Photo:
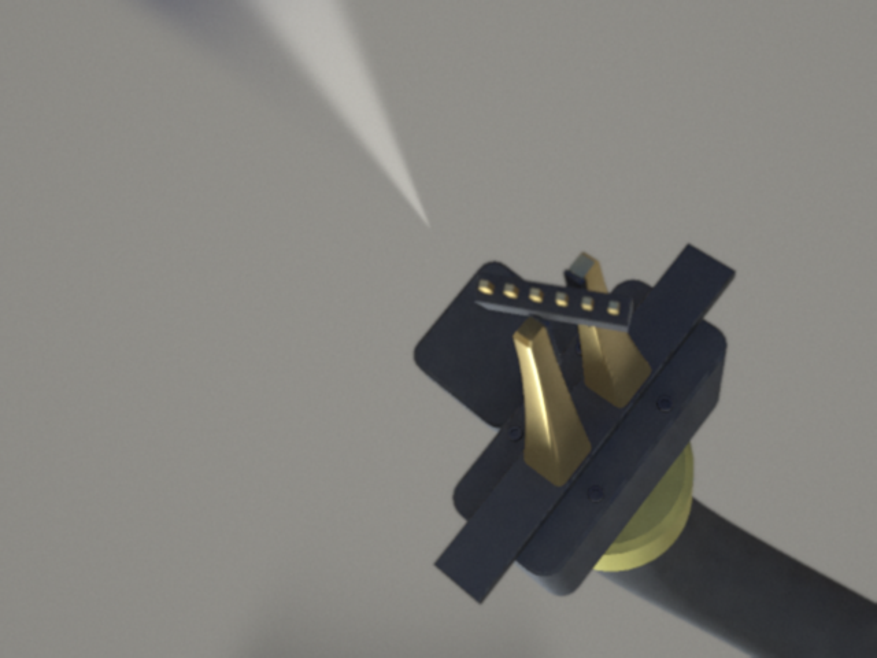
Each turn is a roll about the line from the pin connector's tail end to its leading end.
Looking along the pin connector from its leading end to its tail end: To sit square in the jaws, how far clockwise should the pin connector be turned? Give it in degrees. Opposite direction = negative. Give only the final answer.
27
